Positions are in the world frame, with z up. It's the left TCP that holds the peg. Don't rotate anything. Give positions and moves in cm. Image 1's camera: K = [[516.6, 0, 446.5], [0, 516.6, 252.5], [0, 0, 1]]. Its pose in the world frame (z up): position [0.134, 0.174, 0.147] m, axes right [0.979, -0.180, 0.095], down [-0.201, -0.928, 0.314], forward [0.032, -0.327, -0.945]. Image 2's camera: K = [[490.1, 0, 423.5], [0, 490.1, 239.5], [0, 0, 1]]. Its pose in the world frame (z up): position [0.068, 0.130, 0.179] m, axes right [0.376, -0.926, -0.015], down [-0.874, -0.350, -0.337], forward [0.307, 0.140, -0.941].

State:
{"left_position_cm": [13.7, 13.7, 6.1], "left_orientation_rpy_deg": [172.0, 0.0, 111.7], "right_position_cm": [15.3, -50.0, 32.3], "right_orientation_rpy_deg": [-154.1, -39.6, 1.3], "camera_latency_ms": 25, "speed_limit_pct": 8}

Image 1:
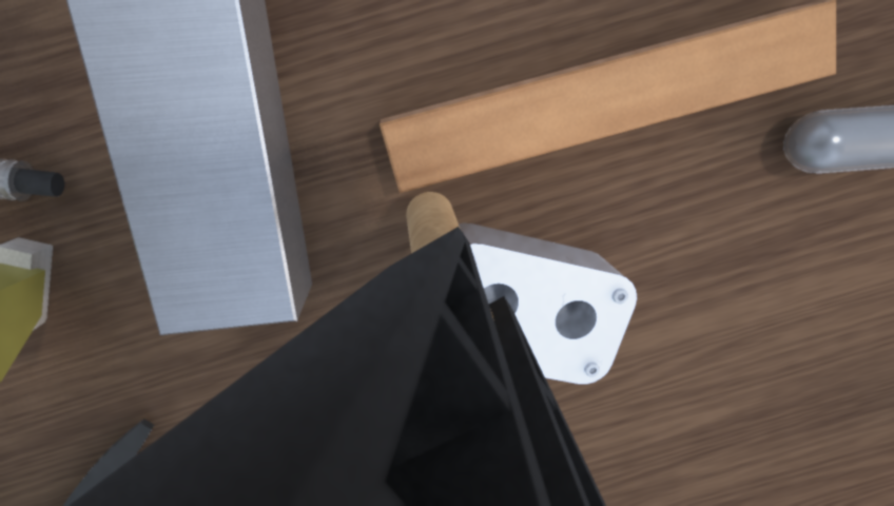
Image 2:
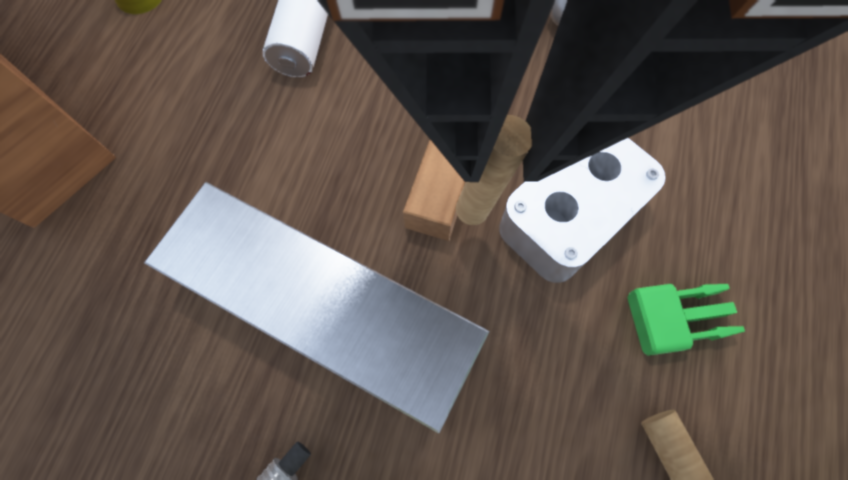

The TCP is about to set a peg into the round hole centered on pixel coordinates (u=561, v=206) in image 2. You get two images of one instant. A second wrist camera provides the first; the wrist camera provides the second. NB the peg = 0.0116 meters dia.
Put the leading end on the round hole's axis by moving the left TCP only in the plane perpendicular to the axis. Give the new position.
[15.0, 10.9, 6.1]
